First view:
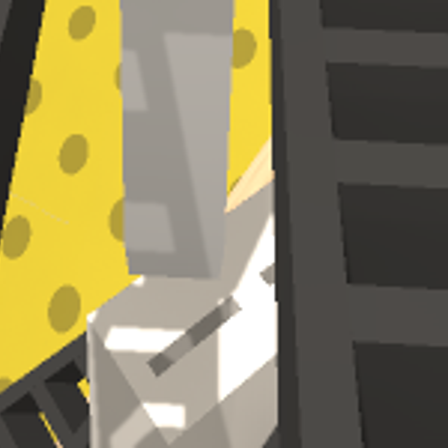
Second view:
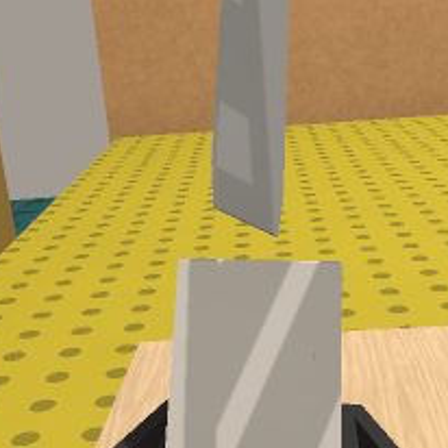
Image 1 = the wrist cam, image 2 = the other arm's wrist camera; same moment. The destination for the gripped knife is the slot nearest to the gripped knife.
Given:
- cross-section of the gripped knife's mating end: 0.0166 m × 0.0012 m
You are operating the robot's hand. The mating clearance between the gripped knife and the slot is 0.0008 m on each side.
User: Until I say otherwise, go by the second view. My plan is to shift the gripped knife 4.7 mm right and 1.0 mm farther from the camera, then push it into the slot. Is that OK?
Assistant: Not yet. Turn the gripped knife 40 degrees counterclockwise, as seen from its tail end. Then make that move, and push it straight in.
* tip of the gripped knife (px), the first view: (174, 275)
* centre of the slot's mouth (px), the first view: (195, 335)
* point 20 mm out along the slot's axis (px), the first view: (197, 258)
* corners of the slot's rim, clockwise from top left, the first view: (146, 362), (231, 295), (242, 309), (157, 377)
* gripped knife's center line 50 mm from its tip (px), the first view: (176, 60)
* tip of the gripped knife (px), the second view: (247, 222)
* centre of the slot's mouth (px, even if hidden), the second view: (273, 288)
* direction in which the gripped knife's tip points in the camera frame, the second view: [-0.03, 0.95, -0.30]
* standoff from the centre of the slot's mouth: 11.0 mm
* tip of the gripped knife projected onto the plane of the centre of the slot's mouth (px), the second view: (244, 285)
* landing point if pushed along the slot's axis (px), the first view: (173, 316)
